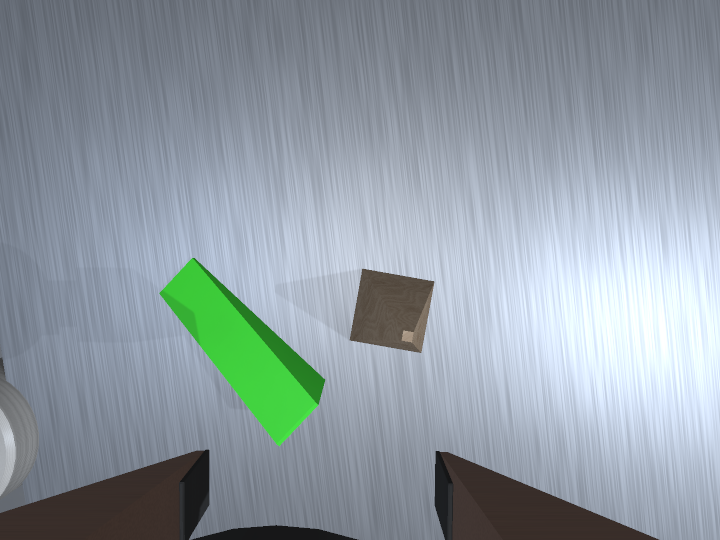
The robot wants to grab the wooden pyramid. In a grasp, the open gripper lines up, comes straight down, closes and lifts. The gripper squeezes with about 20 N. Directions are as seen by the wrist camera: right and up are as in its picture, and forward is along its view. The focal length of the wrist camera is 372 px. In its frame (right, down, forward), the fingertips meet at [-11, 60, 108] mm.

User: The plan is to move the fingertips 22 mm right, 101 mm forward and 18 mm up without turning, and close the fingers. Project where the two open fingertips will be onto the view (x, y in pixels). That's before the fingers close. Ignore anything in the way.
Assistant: [321, 344] and [437, 344]

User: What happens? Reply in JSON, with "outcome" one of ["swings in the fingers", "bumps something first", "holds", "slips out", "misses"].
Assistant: {"outcome": "holds"}

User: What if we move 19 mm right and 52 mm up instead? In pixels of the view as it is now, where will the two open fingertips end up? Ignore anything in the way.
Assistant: [276, 296] and [501, 298]

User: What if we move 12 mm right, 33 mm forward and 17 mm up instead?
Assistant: [276, 383] and [449, 384]

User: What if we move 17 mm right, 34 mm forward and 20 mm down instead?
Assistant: [291, 479] and [462, 480]

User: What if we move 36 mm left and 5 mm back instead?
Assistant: [71, 486] and [307, 487]

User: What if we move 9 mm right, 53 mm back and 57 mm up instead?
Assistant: [124, 290] and [567, 293]

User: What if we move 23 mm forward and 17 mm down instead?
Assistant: [236, 487] and [421, 489]
